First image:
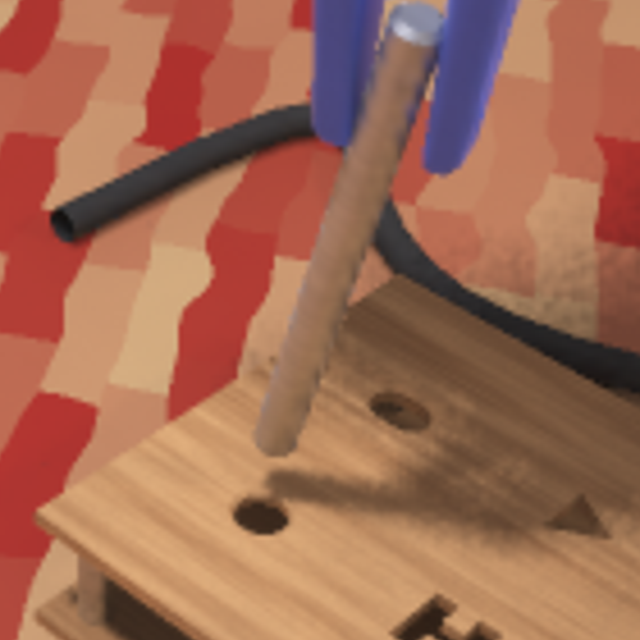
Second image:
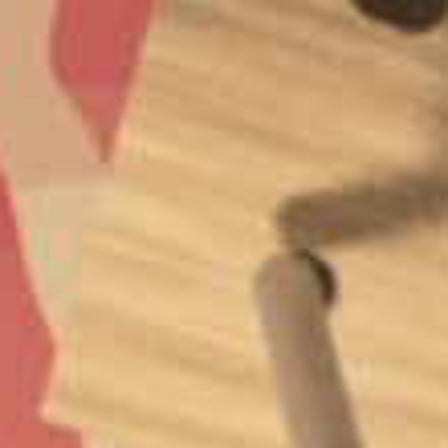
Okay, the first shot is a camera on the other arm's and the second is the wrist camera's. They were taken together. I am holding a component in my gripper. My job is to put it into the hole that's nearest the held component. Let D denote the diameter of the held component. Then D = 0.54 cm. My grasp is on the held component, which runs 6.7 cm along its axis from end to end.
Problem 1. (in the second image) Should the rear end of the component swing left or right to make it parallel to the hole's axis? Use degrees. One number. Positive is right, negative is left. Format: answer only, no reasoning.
-12
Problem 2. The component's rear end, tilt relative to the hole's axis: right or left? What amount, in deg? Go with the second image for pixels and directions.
Right, 12°
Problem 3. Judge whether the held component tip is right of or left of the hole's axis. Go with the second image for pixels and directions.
Left
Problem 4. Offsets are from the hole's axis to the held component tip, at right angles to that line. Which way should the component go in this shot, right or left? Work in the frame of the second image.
It should go right.
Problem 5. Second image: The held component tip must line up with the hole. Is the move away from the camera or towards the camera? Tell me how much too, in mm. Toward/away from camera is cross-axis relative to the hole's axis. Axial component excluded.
Away, 3.6 mm
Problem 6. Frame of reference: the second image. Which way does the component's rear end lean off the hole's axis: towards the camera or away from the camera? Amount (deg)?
Away, 9°
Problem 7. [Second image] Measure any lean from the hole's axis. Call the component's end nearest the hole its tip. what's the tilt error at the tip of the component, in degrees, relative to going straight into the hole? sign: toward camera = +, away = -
+9°
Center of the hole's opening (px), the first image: [262, 511]
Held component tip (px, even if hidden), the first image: [274, 442]
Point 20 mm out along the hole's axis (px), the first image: [278, 383]
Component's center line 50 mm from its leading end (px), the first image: [374, 152]
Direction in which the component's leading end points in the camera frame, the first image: [-0.16, 0.52, 0.84]
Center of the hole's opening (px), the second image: [298, 289]
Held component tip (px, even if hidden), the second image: [282, 277]
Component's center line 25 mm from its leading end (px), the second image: [326, 445]
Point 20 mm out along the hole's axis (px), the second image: [285, 374]
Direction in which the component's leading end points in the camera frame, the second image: [-0.18, -0.65, 0.74]
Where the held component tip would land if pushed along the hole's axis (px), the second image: [287, 247]
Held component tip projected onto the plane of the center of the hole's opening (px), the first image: [268, 489]
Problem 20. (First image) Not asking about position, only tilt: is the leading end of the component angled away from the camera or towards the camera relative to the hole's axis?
Away
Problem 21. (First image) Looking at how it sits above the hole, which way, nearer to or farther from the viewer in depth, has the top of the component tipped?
Toward the viewer
